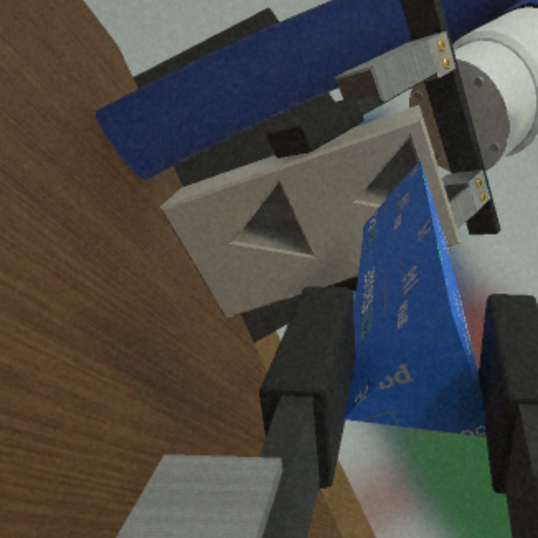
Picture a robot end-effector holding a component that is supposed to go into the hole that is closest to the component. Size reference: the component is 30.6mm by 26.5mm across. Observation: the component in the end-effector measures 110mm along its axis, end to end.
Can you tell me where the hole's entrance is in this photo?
[400, 185]
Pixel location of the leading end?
[410, 209]
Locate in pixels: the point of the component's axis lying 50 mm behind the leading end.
[416, 265]
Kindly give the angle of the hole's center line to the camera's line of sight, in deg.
15.8 degrees
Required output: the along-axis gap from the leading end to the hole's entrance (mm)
22.4 mm
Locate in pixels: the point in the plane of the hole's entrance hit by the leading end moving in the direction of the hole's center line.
[408, 191]
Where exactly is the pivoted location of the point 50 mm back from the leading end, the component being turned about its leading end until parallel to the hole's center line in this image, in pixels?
[415, 265]
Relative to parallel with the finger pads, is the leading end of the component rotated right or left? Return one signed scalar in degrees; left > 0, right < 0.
3.8
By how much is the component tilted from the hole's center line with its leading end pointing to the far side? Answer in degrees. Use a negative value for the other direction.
0.1
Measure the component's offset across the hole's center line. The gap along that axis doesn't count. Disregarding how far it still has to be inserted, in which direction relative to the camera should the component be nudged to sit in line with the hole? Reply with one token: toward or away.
toward
